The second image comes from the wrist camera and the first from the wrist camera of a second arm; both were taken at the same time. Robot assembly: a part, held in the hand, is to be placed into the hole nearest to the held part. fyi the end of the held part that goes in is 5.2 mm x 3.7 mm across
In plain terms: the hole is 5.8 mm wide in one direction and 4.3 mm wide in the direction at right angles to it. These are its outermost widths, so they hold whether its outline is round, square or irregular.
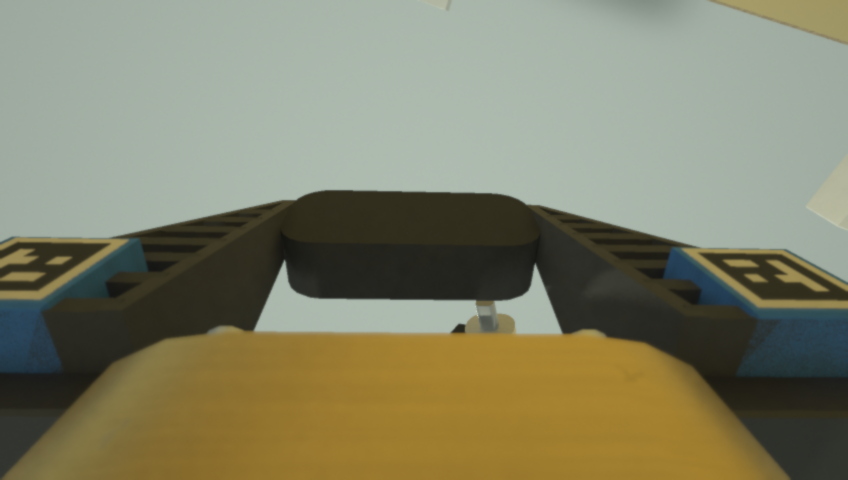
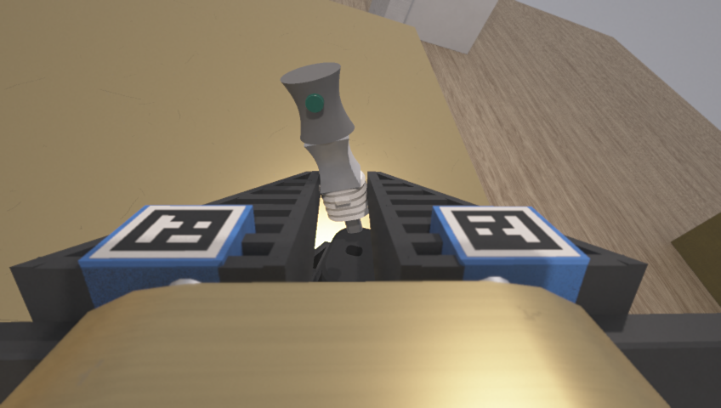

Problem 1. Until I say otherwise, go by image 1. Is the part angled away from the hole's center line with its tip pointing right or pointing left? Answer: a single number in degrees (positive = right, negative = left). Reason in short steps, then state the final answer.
Tip at (484, 301)
10 mm back along its center line: (490, 328)
If it were straight, that would be at (481, 329)
The difference has a component of 8.8 px right
At about 3.53 px/mm, that's 8.8 / 3.53 = 2.5 mm
Its tail end leans asin(2.5 / 10) = 14° that way, so its tip points left
Final answer: -14
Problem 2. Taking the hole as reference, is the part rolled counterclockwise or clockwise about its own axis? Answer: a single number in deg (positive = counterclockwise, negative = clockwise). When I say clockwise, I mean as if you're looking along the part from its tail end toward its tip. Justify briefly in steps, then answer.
Across its tip, its midline runs from (475, 301) to (494, 301)
Matched to the hole, that would run from (475, 303) to (493, 299)
So it's rolled about 17° counterclockwise
Final answer: 17
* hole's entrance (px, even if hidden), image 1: (488, 268)
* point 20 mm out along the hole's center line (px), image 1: (481, 326)
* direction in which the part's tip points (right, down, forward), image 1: [-0.22, -0.86, -0.47]
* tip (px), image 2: (355, 229)
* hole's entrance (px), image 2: (354, 250)
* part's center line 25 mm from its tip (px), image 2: (337, 168)
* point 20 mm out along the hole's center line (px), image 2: (356, 210)
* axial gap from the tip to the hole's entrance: 11.0 mm
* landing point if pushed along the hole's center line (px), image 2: (353, 250)
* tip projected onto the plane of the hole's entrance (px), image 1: (488, 268)
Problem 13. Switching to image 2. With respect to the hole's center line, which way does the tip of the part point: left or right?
right
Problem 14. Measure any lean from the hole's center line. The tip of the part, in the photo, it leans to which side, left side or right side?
right
